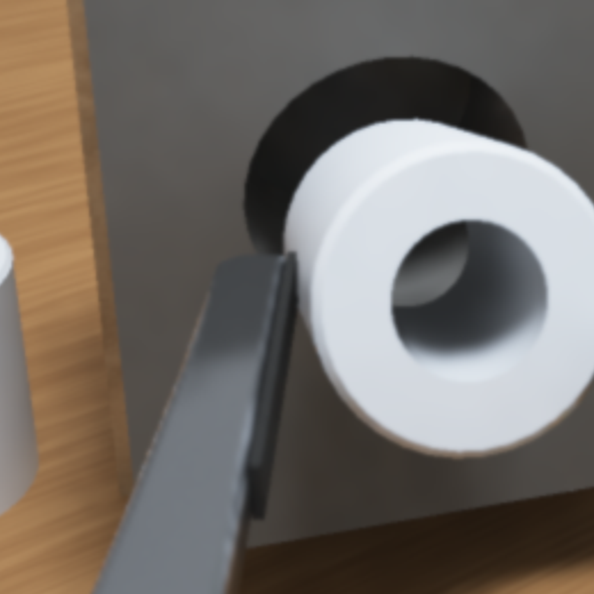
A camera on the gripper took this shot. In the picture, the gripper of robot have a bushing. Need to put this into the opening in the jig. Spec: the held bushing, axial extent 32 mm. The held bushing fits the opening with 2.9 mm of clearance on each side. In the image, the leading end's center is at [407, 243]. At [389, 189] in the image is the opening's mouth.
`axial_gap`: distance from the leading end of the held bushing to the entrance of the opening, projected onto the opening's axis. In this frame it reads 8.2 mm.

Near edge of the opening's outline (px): [339, 69]
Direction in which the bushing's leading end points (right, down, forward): [-0.17, 0.04, 0.98]
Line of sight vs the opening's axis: 32°
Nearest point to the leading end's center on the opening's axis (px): [407, 232]
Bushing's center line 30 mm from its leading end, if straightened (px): [492, 448]
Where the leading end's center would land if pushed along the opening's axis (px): [389, 200]

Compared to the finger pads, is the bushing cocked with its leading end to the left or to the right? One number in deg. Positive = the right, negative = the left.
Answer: -10

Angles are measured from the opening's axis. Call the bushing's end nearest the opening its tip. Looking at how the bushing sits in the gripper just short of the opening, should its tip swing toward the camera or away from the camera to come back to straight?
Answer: Its tip should swing 24° toward the camera.

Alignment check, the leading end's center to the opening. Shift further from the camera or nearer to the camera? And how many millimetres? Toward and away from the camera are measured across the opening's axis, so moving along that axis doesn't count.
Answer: Nearer, 1.1 mm
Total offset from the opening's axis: 1.2 mm
